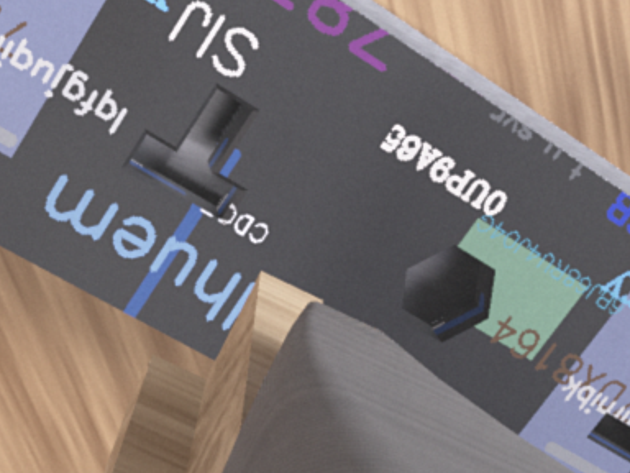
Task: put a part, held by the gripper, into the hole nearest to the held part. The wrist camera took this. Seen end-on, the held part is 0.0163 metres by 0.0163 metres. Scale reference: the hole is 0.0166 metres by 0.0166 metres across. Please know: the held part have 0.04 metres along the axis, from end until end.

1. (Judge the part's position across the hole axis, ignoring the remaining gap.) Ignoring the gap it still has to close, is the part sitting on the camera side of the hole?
Yes
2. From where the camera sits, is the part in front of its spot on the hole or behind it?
in front
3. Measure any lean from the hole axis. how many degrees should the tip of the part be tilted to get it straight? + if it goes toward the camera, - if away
+8°
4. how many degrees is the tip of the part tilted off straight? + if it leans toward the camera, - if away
-8°
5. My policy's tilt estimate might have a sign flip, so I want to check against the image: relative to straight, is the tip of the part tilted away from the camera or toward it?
The tip is tilted away from the camera.
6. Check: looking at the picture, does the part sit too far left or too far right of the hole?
Too far left
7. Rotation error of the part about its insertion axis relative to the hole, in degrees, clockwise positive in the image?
-8
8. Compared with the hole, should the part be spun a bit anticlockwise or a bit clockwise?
clockwise
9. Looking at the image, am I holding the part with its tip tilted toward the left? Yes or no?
No
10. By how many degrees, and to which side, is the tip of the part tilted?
9° to the right
